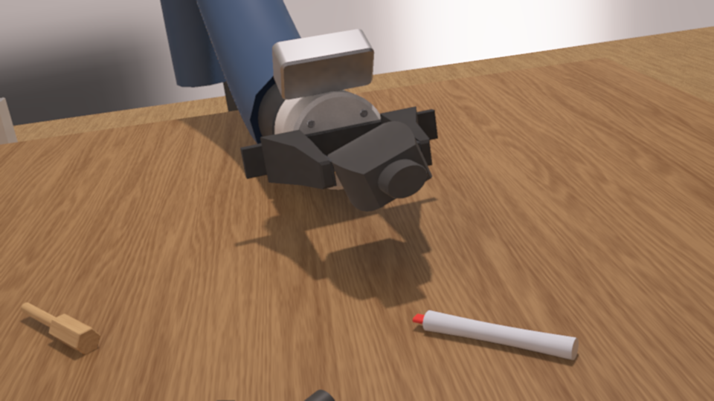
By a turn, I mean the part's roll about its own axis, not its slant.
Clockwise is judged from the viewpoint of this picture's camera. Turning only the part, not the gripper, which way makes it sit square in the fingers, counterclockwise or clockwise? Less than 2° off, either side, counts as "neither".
Clockwise
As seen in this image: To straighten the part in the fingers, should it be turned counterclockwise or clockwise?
Clockwise
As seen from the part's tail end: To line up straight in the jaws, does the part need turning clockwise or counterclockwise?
Counterclockwise
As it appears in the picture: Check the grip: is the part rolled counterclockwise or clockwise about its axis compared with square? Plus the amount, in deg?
17.8° counterclockwise
